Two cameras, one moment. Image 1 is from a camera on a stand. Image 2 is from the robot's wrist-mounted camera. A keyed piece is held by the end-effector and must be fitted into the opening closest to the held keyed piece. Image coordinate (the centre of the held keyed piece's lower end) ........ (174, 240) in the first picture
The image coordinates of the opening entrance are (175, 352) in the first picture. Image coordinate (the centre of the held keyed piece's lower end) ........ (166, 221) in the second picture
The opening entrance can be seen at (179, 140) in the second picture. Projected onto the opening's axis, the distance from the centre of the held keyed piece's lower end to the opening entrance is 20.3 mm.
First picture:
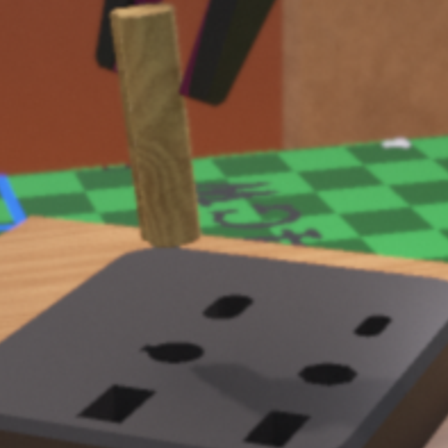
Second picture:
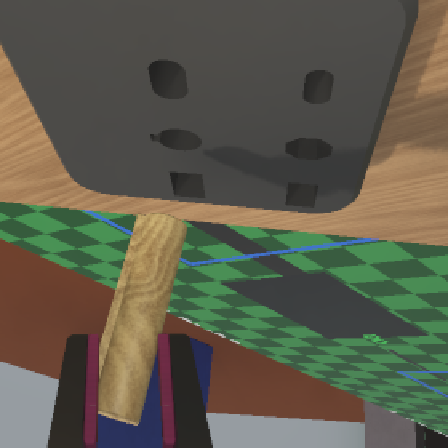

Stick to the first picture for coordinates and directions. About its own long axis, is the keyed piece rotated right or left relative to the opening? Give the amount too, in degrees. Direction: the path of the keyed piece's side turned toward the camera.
left, 6.9°
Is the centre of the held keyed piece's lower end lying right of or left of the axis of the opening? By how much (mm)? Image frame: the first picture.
right, 0.3 mm
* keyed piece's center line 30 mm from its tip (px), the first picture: (152, 64)
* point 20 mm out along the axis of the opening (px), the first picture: (173, 243)
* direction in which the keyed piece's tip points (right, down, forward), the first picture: [0.13, 0.91, 0.40]
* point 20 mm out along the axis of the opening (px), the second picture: (167, 222)
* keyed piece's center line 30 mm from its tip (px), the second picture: (127, 367)
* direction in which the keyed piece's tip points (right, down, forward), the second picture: [0.28, -0.84, 0.47]
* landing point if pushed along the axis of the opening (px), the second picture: (178, 138)
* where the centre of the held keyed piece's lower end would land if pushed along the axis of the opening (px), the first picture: (177, 350)
